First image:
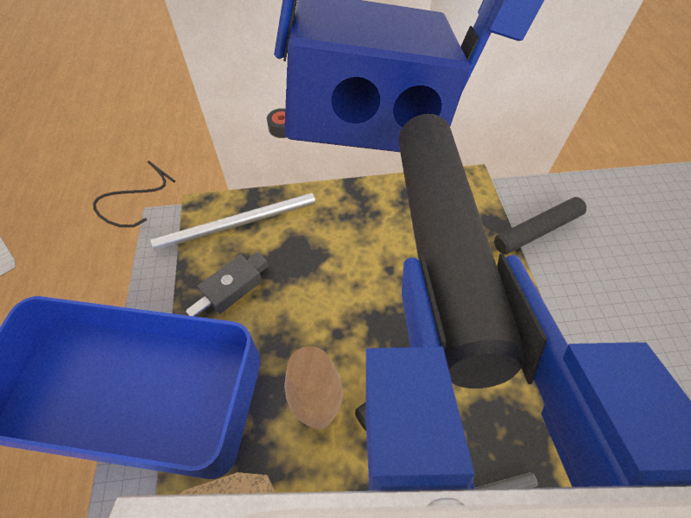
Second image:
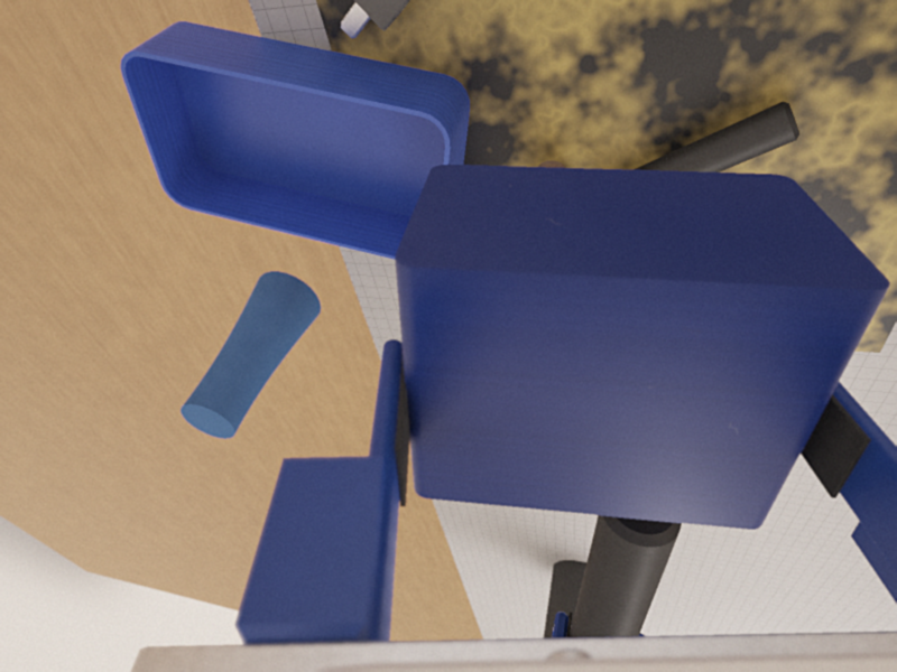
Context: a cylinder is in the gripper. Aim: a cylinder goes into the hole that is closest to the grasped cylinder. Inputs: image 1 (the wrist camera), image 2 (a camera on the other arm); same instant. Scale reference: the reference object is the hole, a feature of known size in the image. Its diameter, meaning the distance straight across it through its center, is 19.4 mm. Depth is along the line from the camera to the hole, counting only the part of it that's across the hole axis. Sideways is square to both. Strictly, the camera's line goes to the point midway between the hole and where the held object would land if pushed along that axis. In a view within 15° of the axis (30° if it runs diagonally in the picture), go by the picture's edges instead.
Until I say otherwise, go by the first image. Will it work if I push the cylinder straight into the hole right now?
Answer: Yes. It's lined up and straight, so slide it straight in.
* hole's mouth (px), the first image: (417, 108)
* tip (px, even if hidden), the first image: (424, 135)
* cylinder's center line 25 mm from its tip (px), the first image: (434, 175)
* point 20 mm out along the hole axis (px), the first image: (424, 135)
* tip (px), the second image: (642, 507)
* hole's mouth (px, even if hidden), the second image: (659, 452)
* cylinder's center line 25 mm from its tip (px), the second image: (624, 564)
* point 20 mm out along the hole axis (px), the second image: (642, 507)
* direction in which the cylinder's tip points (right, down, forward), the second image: [-0.01, -0.80, -0.60]
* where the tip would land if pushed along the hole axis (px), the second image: (659, 452)
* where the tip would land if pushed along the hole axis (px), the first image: (417, 108)
